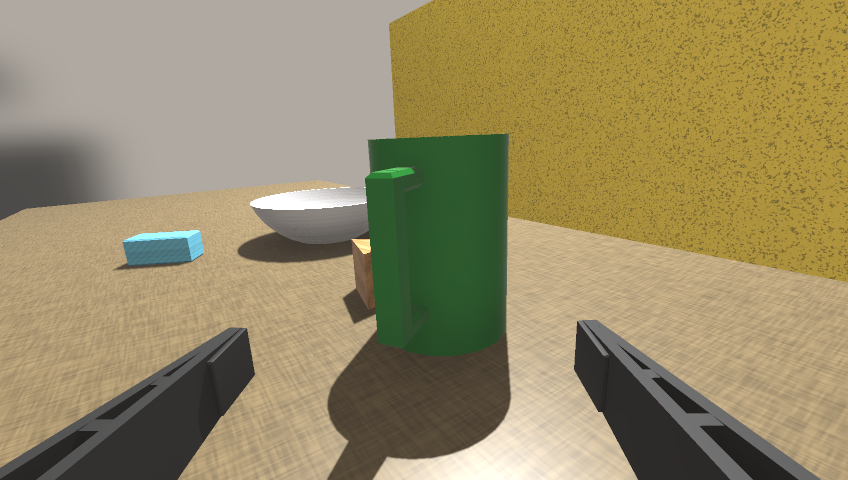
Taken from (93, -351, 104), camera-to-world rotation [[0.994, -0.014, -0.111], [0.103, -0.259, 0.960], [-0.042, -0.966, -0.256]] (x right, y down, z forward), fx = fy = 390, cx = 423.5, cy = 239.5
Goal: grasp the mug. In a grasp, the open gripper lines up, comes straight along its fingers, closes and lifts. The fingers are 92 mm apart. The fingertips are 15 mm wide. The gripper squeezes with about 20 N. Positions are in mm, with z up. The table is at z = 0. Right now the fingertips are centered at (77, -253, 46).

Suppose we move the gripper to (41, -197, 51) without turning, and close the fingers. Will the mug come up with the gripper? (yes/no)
yes

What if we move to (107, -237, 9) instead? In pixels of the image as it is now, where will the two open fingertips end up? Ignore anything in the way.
(376, 422) and (649, 420)
